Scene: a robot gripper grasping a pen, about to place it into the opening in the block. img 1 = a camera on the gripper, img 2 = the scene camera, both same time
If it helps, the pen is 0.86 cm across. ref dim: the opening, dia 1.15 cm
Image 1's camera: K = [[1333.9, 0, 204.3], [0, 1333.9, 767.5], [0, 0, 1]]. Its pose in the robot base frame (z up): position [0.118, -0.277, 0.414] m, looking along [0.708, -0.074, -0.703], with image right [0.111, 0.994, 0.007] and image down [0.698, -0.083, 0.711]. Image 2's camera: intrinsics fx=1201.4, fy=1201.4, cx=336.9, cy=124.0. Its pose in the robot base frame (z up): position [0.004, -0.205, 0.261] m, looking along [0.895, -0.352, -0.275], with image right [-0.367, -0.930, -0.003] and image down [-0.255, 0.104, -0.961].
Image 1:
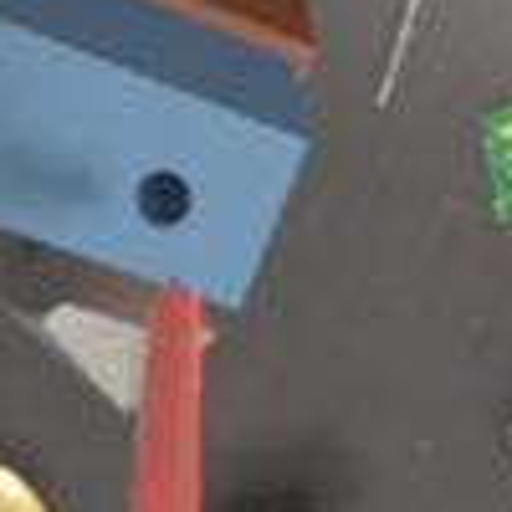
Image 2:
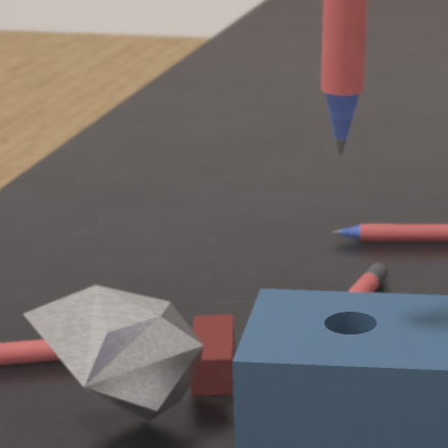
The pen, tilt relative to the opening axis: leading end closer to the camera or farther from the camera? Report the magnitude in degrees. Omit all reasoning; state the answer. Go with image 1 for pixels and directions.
farther, 4.8°
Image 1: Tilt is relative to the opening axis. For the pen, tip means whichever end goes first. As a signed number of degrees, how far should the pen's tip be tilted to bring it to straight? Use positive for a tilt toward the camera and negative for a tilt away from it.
+4.8°
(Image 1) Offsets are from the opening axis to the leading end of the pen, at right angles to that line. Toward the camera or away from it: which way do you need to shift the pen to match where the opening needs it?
Away
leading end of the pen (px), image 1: [176, 278]
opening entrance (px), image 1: [163, 199]
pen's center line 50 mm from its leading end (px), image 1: [169, 402]
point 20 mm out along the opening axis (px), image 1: [162, 243]
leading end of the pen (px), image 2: [340, 153]
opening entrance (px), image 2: [350, 322]
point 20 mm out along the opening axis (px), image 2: [350, 237]
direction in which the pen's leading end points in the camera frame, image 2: [-0.03, 0.94, 0.35]
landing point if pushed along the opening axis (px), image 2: [340, 329]
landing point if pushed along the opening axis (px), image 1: [178, 187]
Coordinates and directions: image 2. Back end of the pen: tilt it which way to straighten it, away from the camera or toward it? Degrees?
Away from the camera, 4.5°
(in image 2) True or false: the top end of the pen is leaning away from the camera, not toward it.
False
